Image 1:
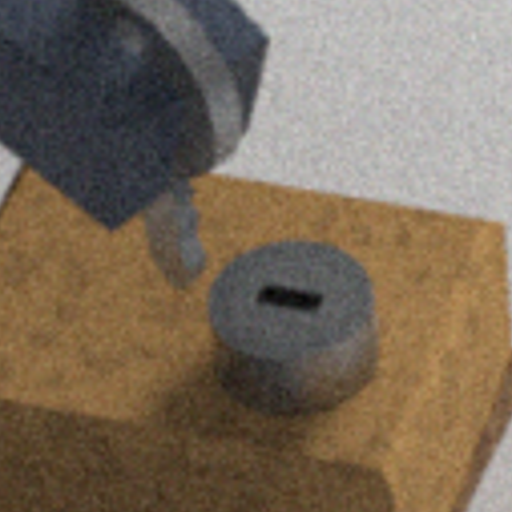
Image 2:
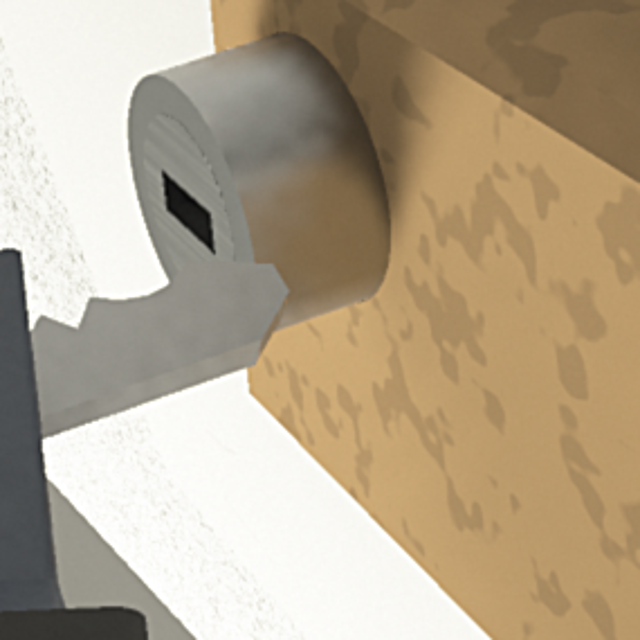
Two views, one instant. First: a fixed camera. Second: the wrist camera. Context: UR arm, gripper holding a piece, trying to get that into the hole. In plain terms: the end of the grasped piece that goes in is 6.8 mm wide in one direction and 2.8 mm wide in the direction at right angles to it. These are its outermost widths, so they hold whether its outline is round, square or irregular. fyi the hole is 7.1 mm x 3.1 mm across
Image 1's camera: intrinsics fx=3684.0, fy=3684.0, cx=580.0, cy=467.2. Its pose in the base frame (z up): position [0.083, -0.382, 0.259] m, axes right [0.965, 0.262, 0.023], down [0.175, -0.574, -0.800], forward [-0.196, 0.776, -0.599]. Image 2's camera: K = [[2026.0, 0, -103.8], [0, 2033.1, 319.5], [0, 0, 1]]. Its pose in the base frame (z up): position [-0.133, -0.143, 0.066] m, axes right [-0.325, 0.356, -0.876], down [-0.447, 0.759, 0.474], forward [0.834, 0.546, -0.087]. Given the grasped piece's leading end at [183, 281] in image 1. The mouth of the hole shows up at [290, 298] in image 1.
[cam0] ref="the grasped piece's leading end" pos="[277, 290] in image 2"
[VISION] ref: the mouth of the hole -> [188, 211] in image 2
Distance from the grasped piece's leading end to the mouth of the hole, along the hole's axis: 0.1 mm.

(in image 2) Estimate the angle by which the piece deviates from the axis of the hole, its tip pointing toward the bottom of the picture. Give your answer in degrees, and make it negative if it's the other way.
0
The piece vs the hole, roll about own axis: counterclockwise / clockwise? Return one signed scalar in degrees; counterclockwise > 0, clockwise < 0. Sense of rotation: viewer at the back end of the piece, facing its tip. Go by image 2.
-27
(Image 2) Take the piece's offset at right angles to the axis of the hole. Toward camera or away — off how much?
10 mm toward the camera.
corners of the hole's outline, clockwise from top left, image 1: [263, 283], [325, 294], [317, 314], [254, 303]
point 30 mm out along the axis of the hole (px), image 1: [264, 91]
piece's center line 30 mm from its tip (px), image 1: [151, 74]
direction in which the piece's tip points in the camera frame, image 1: [0.03, 0.67, 0.74]
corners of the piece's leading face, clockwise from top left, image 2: [272, 264], [289, 291], [282, 317], [266, 290]
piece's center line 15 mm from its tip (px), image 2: [42, 372]
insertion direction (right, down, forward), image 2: [0.93, -0.31, 0.20]
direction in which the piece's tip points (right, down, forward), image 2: [0.93, -0.31, 0.20]
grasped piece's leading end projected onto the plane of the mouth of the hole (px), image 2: [279, 290]
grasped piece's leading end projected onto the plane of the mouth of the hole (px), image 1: [183, 282]
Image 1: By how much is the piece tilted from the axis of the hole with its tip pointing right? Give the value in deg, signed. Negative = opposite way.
0
